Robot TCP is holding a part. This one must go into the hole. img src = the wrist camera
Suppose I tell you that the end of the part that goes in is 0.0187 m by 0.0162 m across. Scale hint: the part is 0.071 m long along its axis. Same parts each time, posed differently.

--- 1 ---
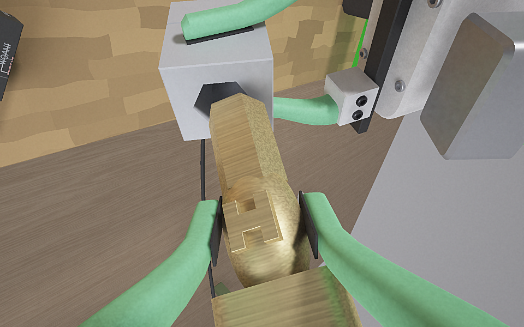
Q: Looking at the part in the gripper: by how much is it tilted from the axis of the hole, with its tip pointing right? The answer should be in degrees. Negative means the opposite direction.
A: -8
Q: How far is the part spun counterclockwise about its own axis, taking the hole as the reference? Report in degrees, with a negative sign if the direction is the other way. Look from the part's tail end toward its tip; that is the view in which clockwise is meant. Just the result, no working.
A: 17
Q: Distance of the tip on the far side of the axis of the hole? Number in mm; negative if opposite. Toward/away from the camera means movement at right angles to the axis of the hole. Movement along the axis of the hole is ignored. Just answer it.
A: 0
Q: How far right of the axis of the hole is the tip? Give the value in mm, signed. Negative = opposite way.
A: 4

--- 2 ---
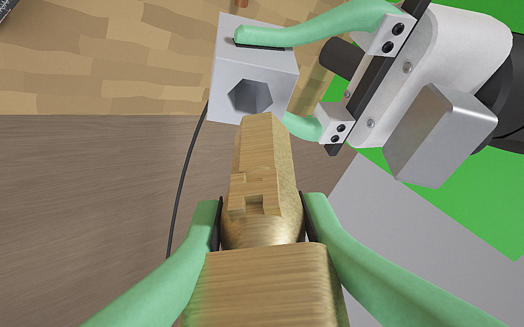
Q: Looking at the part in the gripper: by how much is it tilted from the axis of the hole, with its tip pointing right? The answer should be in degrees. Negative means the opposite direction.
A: 3
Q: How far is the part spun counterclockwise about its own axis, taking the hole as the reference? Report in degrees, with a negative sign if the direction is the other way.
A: 24
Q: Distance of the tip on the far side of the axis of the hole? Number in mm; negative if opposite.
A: -2
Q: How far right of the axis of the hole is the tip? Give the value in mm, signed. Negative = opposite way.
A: 3

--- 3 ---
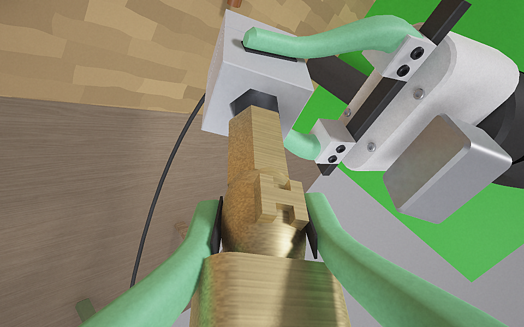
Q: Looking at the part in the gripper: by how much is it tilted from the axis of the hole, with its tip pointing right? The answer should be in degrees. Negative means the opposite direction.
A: 0
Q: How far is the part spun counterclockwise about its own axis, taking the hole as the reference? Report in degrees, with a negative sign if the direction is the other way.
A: 0
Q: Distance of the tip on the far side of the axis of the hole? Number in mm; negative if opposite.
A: 0
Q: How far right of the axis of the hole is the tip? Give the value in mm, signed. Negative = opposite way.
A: 0

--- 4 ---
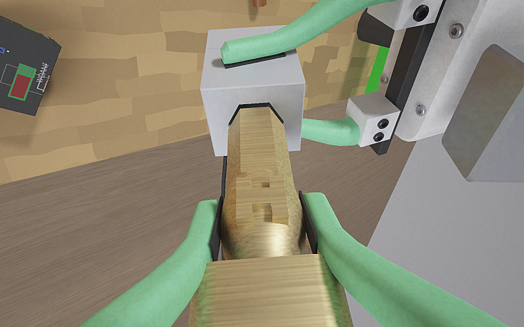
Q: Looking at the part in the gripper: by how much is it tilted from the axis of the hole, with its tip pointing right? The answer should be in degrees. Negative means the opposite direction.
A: 0
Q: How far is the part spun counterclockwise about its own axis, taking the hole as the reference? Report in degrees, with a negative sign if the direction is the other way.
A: 0
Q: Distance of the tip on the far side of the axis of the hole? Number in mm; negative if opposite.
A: 0
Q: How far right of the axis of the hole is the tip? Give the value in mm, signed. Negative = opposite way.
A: 0

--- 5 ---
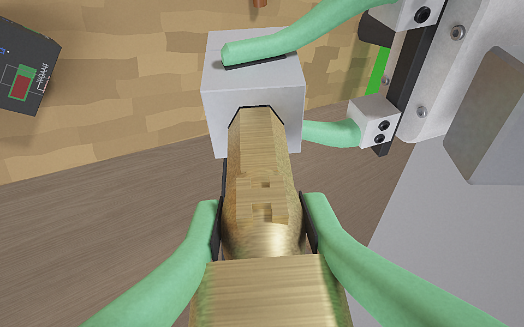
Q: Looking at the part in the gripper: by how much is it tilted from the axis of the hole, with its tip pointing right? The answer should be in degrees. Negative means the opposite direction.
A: 0
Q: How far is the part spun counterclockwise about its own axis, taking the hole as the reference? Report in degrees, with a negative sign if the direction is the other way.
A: 0
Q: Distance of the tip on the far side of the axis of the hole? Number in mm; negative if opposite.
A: 0
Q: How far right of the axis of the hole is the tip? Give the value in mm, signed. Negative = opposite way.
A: 0

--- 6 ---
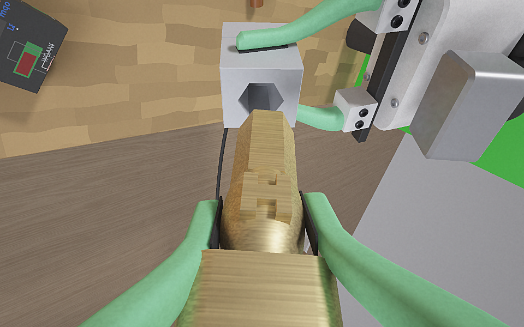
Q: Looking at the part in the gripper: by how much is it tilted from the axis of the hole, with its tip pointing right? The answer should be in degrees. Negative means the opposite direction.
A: 5
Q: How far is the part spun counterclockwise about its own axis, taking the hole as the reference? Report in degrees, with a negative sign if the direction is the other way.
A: -2
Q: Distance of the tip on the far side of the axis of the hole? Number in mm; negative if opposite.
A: -6
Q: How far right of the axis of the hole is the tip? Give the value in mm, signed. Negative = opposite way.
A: 1
